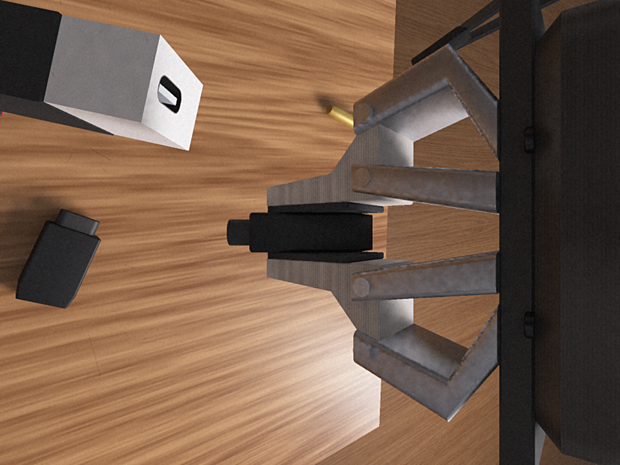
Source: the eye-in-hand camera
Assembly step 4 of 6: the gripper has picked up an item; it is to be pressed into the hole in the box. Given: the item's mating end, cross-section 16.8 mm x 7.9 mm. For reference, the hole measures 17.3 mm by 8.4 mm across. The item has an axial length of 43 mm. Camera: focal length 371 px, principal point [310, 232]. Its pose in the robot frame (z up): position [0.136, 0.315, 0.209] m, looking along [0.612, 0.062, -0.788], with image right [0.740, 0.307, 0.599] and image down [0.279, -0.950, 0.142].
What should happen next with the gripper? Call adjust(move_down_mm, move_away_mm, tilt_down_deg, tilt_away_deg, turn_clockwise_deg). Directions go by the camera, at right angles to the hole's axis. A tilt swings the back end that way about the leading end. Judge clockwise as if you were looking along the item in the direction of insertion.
adjust(-39.2, 12.5, 12, -2, 0)

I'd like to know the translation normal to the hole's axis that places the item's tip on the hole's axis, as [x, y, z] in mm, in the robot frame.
[0.4, 40.7, -6.0]

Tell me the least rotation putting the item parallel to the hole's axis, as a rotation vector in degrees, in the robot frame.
[8, 1, -10]

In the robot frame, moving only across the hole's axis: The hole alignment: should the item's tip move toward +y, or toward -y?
+y

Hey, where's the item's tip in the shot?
[233, 232]

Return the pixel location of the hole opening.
[170, 95]

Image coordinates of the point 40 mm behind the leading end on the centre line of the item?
[360, 232]

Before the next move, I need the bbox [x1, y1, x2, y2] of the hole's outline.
[157, 76, 181, 112]

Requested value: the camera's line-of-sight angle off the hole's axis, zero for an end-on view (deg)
64°

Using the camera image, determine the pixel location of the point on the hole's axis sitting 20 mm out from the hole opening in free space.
[226, 107]

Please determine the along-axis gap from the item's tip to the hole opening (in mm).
33 mm

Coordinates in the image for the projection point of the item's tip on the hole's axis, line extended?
[265, 115]

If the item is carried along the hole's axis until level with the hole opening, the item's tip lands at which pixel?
[132, 209]
